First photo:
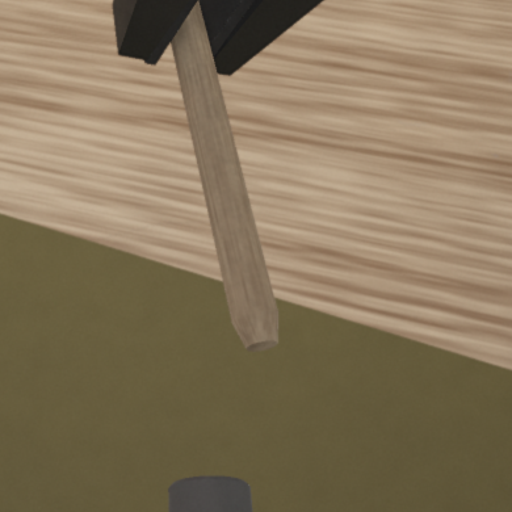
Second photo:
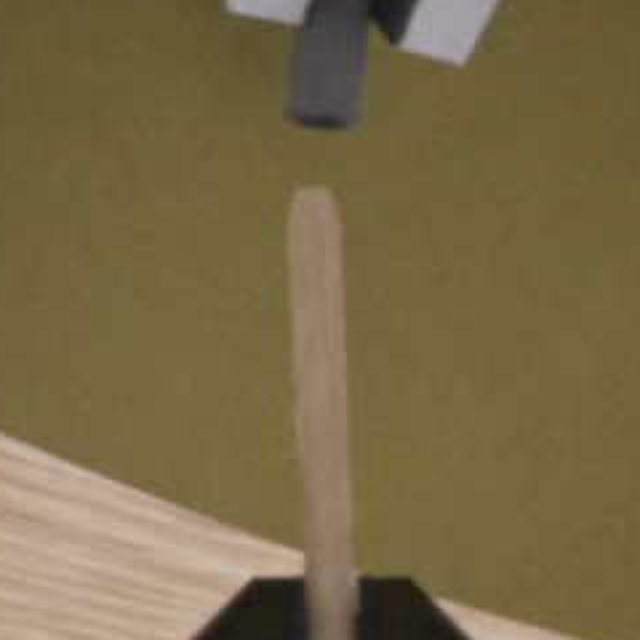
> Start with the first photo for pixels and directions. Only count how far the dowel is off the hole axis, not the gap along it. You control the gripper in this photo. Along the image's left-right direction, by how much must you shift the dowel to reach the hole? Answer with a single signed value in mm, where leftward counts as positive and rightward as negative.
+6.3 mm
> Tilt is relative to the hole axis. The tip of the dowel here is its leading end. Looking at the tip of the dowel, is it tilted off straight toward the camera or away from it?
Away
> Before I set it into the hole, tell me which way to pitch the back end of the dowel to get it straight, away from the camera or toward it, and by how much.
Away from the camera by 4°
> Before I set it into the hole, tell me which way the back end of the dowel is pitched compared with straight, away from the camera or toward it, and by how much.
Toward the camera by 4°
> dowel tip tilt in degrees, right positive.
7
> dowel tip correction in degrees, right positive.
-7
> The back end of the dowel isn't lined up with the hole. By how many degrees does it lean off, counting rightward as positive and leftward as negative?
-7°
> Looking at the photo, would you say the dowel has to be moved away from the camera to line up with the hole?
Yes
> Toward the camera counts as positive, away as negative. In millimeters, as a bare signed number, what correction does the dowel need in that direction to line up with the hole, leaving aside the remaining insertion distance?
-12.0
